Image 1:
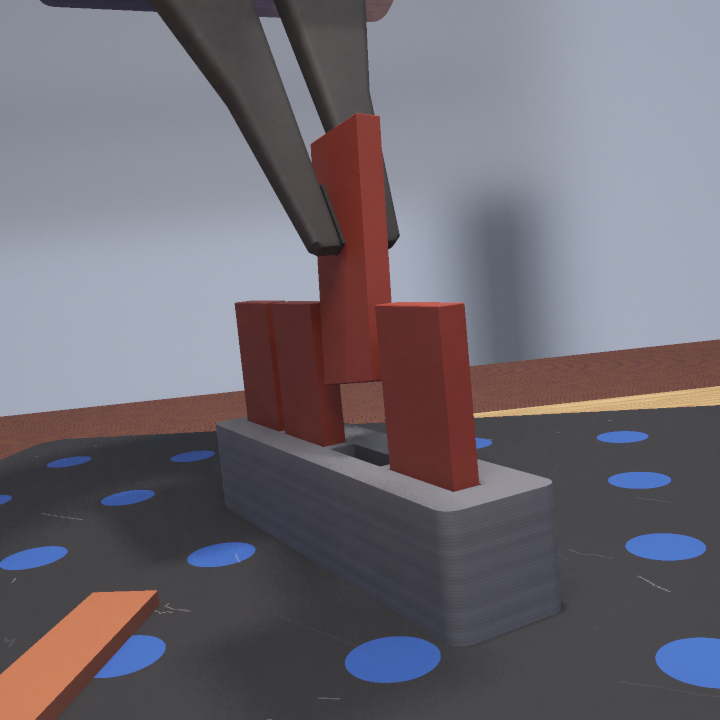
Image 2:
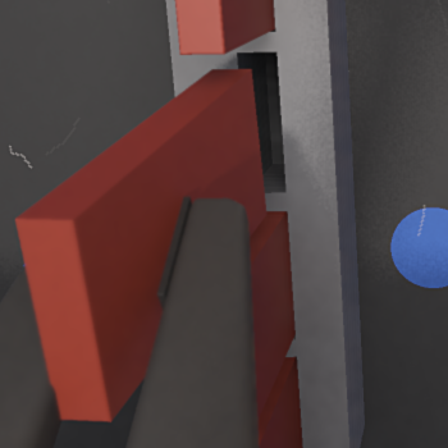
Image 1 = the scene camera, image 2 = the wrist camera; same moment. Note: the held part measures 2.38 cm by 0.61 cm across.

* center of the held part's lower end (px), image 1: (359,382)
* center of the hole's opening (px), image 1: (366,454)
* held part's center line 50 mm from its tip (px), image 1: (345,169)
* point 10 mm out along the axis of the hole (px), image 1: (362,412)
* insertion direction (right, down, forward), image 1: [0.10, 0.99, 0.12]
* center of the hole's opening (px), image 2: (262,123)
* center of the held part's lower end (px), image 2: (240,143)
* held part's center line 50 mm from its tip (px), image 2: (103,285)
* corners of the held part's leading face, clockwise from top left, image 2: (212,68), (251,68), (267,213), (230,212)
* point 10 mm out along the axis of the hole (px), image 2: (250,134)
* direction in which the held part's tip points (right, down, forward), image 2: [0.09, -0.40, 0.91]
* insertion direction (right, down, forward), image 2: [-0.01, -0.28, 0.96]
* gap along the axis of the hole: 17 mm
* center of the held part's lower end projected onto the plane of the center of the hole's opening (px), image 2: (262,123)
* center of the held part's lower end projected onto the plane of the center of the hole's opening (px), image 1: (366,454)
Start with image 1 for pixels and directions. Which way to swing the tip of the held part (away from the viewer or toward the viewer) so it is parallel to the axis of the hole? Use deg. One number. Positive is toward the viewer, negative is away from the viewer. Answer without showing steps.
-9
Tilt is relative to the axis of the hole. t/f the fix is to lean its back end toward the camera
true
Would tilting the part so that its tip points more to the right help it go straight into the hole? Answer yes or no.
yes
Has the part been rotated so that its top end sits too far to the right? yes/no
yes
